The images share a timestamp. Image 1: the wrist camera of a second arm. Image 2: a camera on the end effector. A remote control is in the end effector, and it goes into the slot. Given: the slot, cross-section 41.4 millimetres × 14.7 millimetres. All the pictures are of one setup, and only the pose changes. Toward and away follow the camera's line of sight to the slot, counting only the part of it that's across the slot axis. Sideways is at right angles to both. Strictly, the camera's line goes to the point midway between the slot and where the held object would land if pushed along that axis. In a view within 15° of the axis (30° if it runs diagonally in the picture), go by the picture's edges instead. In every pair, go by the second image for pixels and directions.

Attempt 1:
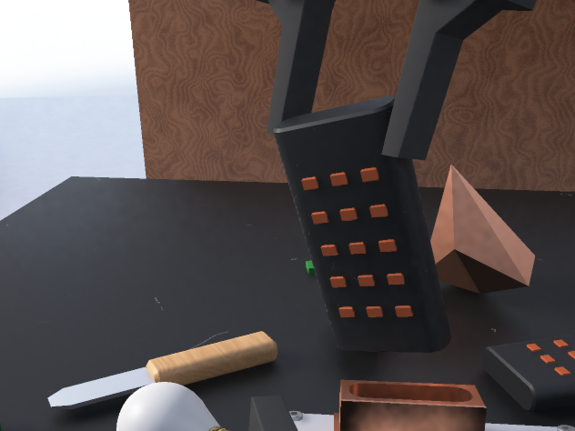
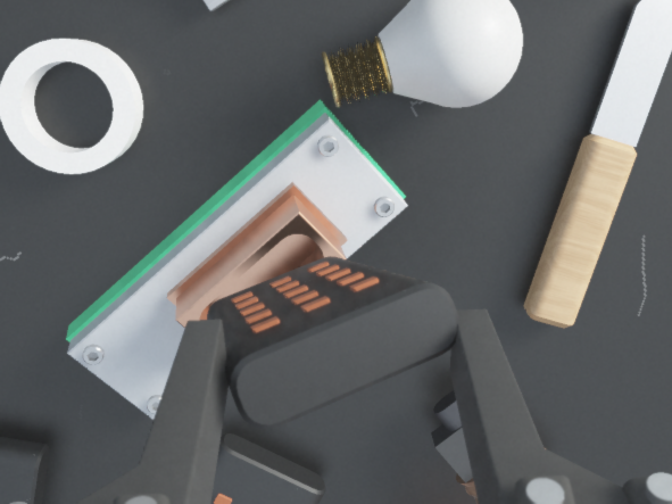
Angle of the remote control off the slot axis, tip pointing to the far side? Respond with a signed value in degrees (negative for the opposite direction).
+20
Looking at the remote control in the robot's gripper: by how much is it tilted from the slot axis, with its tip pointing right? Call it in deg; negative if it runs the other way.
-6
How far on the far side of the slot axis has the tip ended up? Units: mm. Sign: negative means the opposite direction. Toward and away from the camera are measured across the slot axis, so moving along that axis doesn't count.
-5.3
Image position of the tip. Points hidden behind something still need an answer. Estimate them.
(280, 300)

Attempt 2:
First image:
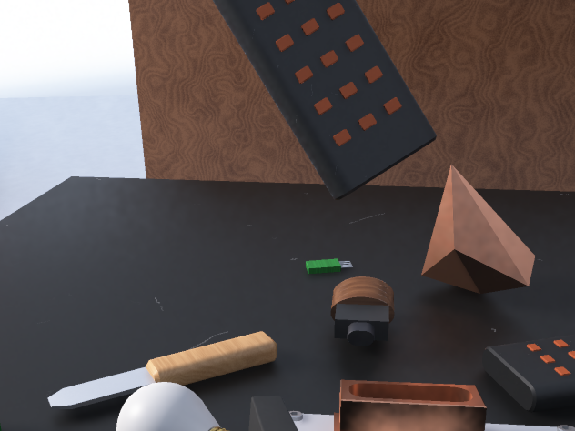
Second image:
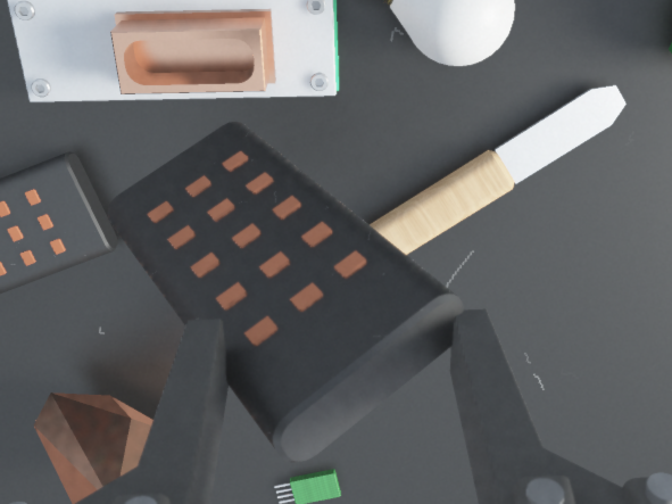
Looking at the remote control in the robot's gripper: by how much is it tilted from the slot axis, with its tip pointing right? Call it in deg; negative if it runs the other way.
-29
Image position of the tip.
(182, 177)

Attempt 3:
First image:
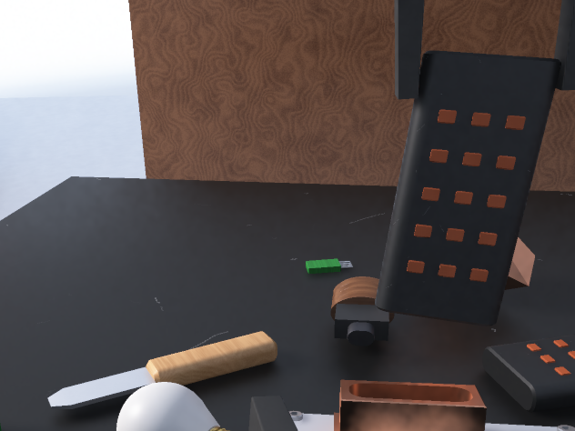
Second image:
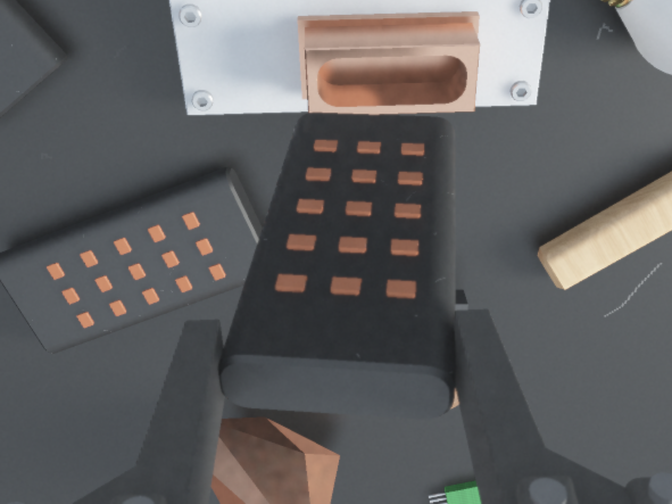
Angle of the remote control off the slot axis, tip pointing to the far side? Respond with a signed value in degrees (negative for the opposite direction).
+1
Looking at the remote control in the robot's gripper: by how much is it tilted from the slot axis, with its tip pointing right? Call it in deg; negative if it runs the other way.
+8
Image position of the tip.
(375, 135)

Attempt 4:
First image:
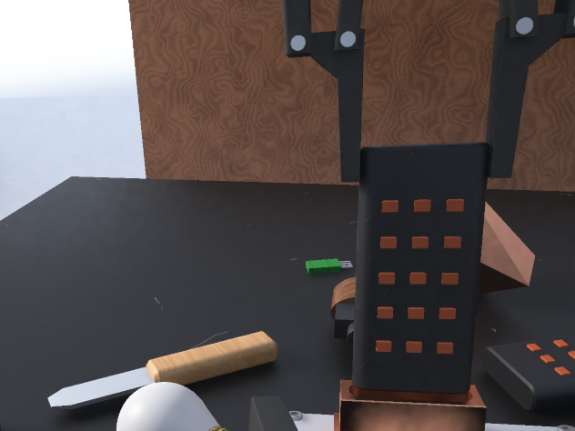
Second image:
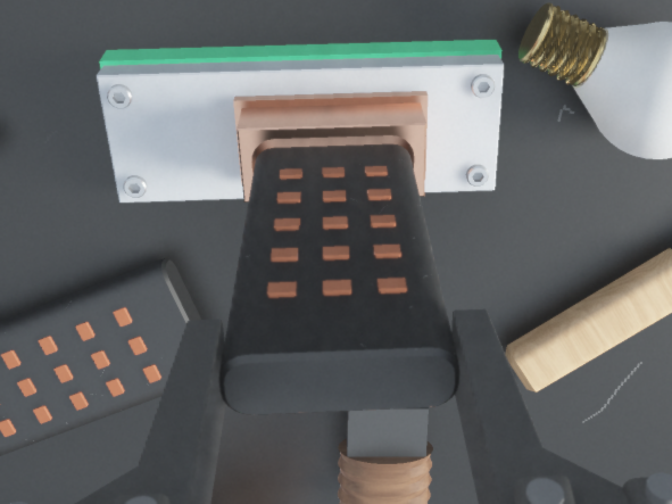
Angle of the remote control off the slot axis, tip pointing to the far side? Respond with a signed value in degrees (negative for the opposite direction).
0
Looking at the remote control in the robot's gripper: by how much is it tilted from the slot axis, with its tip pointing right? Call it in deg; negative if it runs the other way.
0
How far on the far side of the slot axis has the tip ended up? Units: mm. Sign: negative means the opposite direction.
0.0
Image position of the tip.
(333, 167)

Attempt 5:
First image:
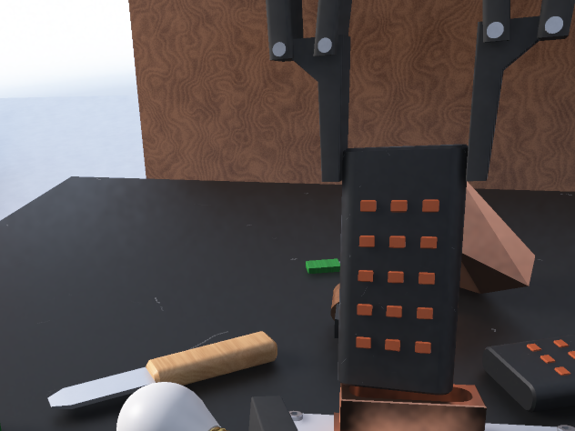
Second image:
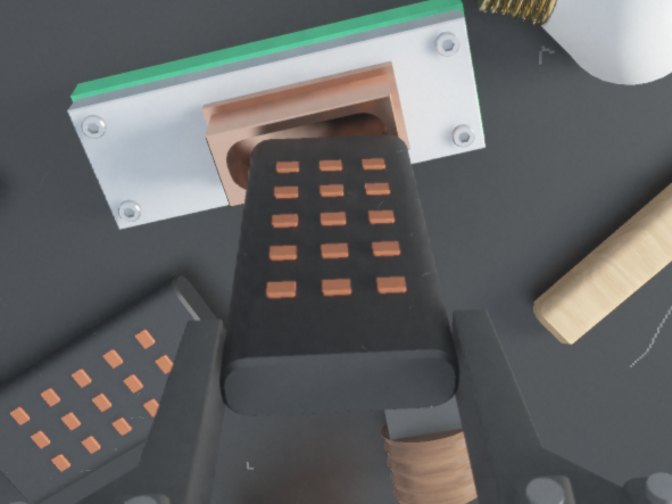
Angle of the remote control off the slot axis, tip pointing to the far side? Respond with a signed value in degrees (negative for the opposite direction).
-1
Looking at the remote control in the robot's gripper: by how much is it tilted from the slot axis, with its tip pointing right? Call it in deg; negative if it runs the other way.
0
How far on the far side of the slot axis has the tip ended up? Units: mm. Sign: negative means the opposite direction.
+0.8
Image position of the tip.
(330, 158)
